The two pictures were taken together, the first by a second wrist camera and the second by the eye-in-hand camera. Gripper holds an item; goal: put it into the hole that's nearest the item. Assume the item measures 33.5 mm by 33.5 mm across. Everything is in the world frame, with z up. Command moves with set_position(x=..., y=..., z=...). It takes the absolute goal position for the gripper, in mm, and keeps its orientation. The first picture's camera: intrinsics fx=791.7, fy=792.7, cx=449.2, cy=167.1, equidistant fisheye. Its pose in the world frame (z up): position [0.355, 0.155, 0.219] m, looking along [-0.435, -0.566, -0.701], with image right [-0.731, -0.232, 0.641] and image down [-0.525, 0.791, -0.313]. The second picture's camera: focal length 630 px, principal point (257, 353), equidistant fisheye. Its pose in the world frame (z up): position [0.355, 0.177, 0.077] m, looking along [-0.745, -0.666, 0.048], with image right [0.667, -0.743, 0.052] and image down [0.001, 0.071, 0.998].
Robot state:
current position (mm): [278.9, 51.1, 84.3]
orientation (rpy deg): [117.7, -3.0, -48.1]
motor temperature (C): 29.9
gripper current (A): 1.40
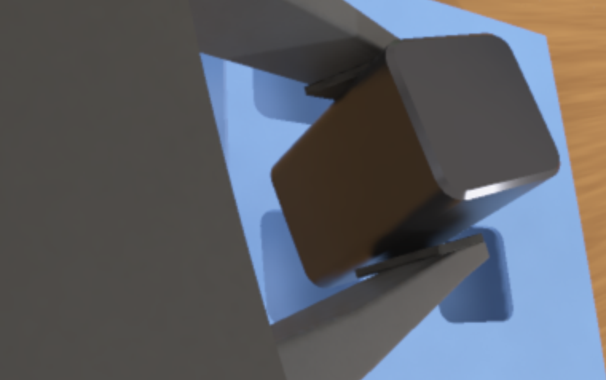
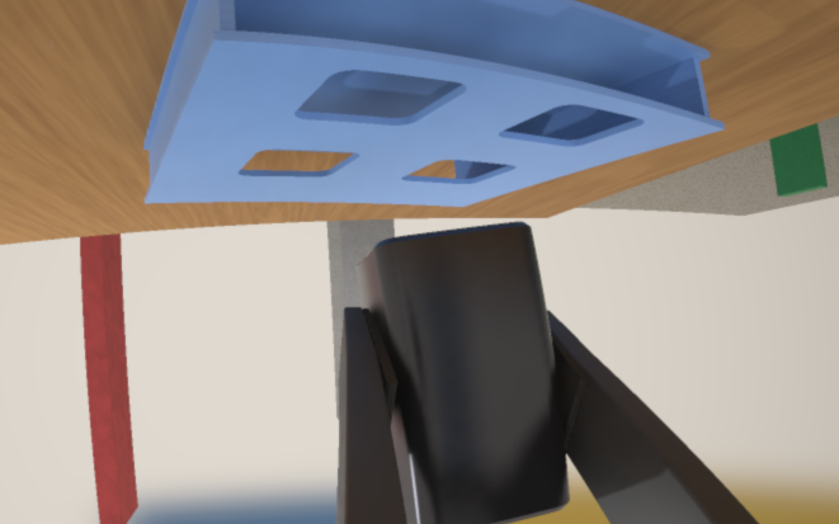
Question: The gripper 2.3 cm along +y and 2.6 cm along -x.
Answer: set_position(x=252.9, y=74.1, z=84.3)
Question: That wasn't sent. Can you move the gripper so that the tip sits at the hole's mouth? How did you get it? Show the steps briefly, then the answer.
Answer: Now at [278.9, 51.1, 84.3]
Move by [-13.8, -1.3, -36.3]
x: 278.9 - 13.8 = 265.1
y: 51.1 - 1.3 = 49.8
z: 84.3 - 36.3 = 48.0
Final answer: set_position(x=265.1, y=49.8, z=48.0)
